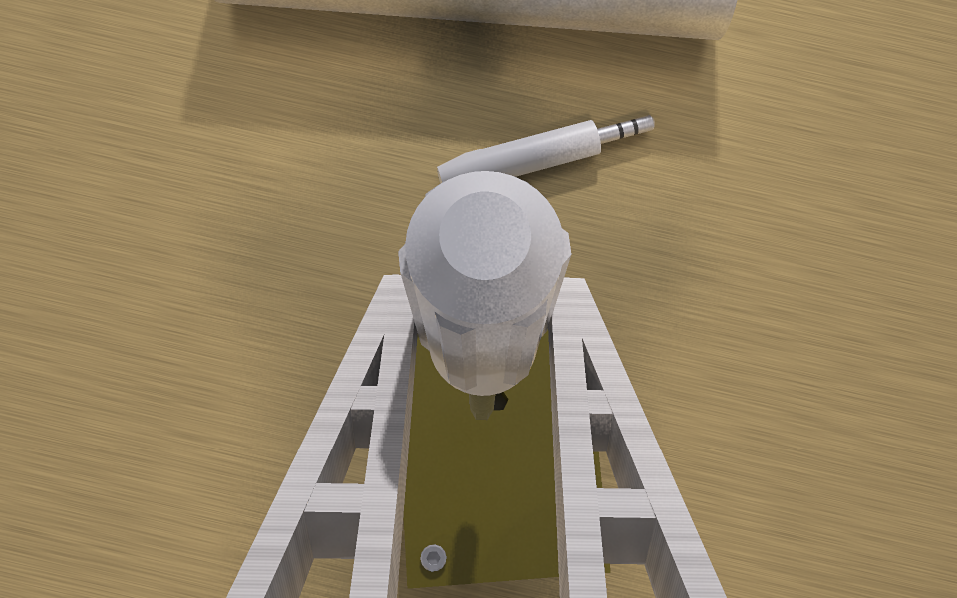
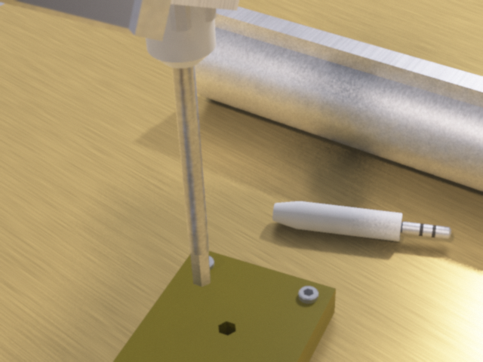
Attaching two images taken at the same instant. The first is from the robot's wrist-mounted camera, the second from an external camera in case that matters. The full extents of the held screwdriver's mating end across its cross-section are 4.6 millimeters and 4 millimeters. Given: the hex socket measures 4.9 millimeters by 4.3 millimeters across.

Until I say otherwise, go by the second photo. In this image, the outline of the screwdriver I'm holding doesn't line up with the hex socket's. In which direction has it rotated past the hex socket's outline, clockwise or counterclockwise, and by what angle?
Clockwise, 5°.

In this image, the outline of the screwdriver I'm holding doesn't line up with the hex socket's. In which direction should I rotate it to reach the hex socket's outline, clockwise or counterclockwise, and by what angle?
Counterclockwise, 5°.

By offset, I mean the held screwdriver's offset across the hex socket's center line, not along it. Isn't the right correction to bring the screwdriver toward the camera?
No

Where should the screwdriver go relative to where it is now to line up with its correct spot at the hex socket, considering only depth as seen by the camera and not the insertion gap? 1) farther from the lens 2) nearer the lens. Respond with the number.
1

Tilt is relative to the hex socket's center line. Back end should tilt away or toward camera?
toward

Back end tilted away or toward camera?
away

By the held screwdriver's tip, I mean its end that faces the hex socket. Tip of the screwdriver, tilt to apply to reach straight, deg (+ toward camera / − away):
-2°

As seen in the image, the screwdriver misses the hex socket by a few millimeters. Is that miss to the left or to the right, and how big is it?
To the left, 5.4 mm

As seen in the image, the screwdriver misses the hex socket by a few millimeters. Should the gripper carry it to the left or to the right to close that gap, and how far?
To the right, 5.4 mm
